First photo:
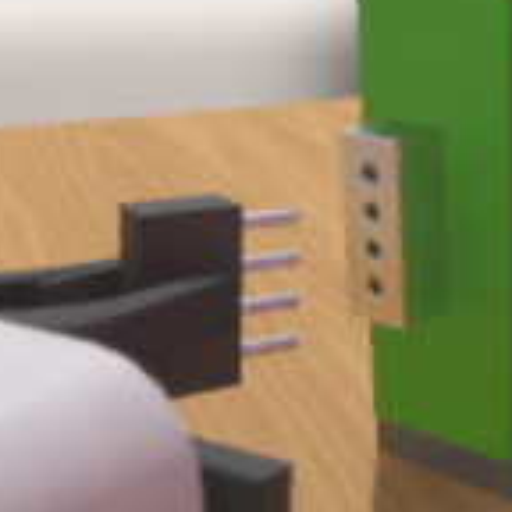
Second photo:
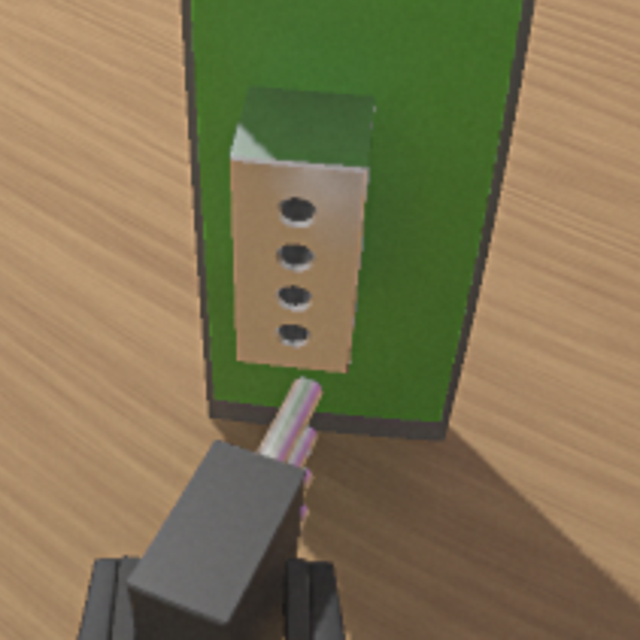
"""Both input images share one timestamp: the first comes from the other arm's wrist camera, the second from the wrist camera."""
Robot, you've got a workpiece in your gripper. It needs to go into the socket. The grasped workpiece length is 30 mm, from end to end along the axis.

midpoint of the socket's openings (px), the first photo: [371, 231]
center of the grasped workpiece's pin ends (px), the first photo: [295, 279]
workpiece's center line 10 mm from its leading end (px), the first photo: [244, 287]
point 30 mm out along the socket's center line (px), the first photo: [255, 272]
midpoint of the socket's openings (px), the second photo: [294, 278]
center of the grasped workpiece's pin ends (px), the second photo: [302, 454]
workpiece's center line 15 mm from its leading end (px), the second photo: [248, 558]
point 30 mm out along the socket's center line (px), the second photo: [257, 481]
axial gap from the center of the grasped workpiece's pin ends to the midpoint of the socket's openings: 24.5 mm
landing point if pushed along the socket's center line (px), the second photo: [326, 292]
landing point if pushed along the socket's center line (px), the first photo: [386, 245]
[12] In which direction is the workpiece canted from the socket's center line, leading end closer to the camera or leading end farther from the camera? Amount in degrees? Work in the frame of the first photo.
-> 11° closer
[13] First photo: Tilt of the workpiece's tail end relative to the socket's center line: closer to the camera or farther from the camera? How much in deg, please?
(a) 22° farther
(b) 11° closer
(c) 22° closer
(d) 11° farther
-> d
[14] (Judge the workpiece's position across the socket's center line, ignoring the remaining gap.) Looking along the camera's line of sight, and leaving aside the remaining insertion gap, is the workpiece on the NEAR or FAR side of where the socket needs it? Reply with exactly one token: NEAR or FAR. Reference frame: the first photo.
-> NEAR
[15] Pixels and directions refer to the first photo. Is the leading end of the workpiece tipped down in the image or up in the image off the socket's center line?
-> down
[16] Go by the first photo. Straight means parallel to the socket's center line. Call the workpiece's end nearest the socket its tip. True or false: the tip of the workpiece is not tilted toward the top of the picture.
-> True
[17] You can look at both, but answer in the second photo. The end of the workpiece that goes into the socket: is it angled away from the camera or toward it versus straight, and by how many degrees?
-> Away from the camera, 4°
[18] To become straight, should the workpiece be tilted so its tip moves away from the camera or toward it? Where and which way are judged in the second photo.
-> It should be tilted so its tip moves toward the camera.
